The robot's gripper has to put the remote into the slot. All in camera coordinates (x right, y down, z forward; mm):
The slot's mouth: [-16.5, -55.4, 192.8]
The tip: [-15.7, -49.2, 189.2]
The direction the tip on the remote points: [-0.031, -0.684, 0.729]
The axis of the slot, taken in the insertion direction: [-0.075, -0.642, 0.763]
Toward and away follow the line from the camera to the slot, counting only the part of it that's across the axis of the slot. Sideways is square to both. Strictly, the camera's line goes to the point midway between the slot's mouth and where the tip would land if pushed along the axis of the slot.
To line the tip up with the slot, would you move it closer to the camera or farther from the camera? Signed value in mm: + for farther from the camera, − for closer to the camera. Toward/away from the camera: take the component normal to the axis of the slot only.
-2.4
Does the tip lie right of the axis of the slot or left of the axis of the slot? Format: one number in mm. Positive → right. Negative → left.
0.4
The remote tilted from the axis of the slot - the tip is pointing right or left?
Right
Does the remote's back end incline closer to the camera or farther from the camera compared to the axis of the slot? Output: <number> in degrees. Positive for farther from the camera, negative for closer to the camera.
3.2
